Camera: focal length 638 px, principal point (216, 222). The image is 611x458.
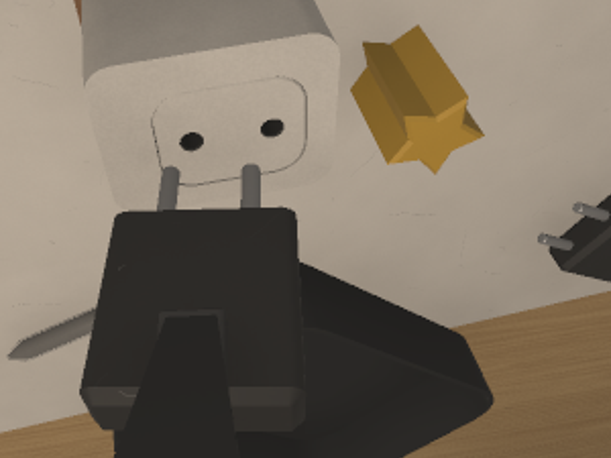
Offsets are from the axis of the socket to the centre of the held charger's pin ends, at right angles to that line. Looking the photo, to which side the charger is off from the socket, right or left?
Left

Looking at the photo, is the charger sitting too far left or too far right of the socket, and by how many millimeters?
Too far left, 7 mm

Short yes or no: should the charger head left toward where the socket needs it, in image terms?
No

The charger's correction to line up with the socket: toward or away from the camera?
Toward

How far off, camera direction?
7 mm too far from the camera.

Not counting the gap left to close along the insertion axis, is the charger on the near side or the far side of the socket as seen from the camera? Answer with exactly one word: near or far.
far

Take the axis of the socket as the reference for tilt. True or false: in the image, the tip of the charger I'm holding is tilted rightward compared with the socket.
True

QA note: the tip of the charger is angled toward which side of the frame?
Right
